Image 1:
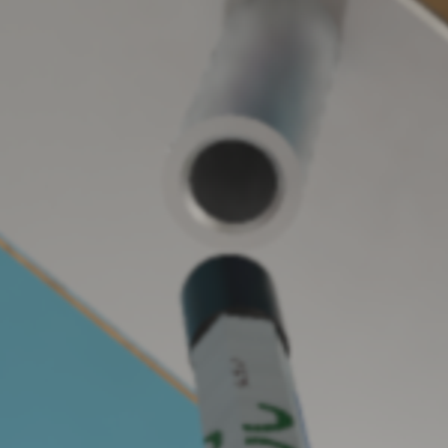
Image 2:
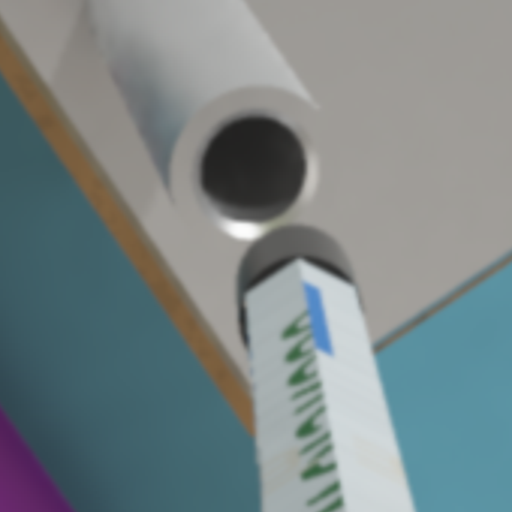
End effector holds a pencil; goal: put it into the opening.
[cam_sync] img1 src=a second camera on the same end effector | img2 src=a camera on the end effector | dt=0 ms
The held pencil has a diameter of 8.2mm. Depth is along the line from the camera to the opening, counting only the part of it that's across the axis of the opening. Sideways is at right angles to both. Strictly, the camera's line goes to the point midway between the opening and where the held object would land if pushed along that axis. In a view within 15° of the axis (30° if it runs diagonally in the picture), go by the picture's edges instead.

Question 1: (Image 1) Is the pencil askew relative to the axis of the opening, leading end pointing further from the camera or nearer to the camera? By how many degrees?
1° nearer

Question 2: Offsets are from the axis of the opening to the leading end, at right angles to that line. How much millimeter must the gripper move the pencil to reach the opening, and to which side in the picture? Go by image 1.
3 mm to the left

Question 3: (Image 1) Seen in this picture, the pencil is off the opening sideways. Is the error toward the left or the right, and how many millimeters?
Toward the right, 3 mm

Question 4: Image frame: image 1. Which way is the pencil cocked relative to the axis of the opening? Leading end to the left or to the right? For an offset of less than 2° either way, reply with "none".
Left
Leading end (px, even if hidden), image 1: [227, 293]
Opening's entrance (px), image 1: [232, 183]
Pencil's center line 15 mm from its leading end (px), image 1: [242, 368]
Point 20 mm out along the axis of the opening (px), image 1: [209, 250]
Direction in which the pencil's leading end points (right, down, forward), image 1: [0.00, -0.30, 0.96]
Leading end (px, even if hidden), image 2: [294, 282]
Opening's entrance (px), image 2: [255, 173]
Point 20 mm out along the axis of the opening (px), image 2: [301, 253]
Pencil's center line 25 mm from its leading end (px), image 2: [308, 364]
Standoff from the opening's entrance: 30 mm
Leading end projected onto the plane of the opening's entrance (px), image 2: [225, 158]
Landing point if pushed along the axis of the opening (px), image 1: [260, 189]

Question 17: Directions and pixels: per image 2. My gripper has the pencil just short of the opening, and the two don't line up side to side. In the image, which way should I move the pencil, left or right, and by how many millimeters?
Right, 1 mm

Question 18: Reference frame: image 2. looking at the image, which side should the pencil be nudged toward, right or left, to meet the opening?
right

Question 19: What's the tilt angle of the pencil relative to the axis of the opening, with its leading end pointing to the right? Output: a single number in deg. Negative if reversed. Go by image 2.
4
